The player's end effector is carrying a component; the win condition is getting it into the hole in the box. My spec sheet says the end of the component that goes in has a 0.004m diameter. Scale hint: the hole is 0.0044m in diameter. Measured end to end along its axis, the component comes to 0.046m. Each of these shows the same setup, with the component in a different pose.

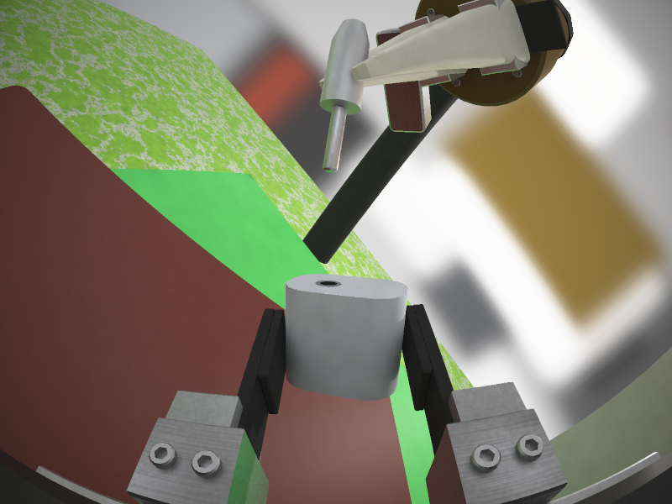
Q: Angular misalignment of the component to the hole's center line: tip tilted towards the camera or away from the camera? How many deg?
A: Towards, 4°
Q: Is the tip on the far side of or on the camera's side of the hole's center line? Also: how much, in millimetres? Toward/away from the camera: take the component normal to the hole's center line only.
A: Far side, 0.8 mm
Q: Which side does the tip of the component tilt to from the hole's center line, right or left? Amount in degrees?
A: Left, 6°

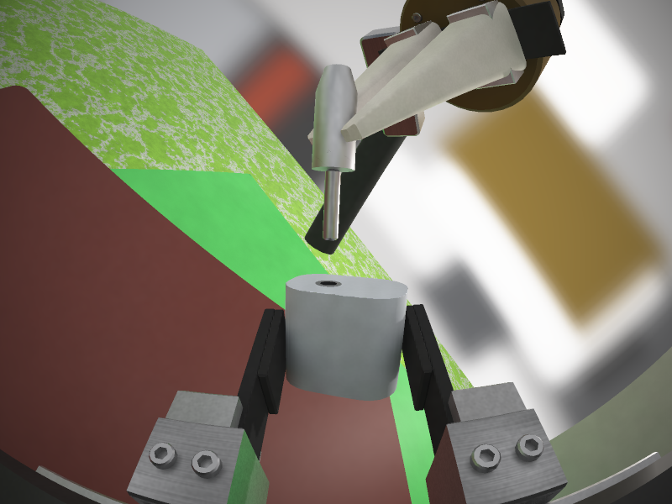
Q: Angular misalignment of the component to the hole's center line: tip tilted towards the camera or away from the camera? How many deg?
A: 0°
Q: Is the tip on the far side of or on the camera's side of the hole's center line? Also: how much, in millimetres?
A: 0.0 mm
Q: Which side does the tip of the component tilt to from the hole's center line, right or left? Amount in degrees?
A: 0°

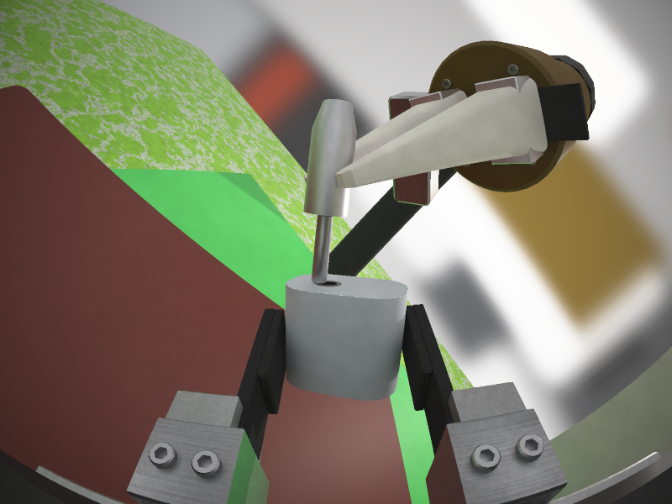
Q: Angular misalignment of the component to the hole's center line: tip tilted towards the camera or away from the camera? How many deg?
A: Away, 5°
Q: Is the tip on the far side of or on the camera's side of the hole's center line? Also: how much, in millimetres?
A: Camera's side, 0.9 mm
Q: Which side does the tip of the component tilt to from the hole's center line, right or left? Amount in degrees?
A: Left, 3°

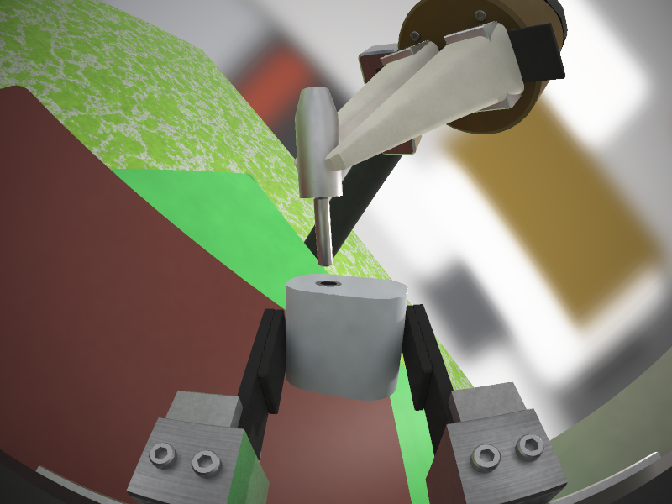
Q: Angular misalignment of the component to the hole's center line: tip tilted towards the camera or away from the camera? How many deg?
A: Away, 4°
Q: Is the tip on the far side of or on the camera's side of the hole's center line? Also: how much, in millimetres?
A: Far side, 1.4 mm
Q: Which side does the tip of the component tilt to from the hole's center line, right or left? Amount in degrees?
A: Right, 6°

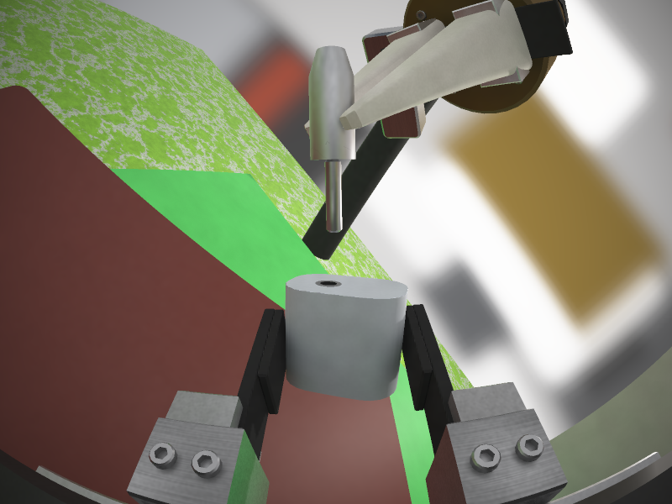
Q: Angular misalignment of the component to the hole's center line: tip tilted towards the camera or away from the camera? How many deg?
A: Away, 8°
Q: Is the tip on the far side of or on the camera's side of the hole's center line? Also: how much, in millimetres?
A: Camera's side, 1.2 mm
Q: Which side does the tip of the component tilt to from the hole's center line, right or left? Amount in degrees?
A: Right, 4°

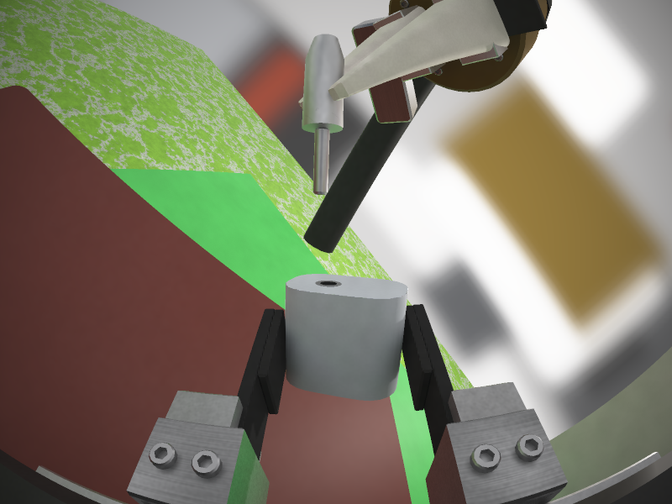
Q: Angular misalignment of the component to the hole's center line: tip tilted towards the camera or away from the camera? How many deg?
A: Towards, 1°
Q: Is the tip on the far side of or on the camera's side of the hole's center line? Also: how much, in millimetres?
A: Far side, 3.1 mm
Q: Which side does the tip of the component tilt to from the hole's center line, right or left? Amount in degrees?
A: Right, 1°

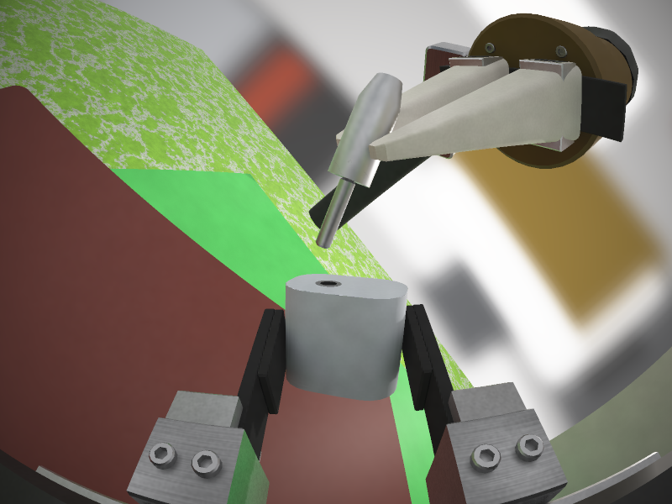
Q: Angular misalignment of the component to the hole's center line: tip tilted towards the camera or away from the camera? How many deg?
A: Away, 5°
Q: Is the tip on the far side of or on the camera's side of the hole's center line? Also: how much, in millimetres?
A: Camera's side, 1.7 mm
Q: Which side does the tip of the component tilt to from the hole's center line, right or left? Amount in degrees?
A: Left, 19°

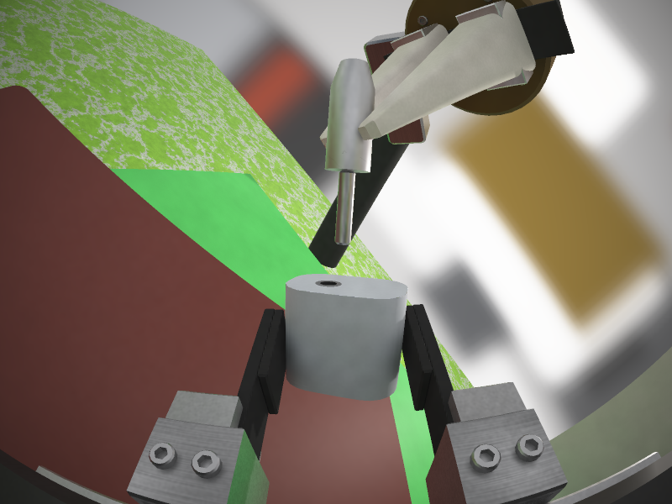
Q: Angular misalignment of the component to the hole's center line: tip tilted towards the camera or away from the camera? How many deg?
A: Away, 3°
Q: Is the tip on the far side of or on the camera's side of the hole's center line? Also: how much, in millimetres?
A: Camera's side, 3.3 mm
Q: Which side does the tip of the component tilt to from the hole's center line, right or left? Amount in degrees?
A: Left, 1°
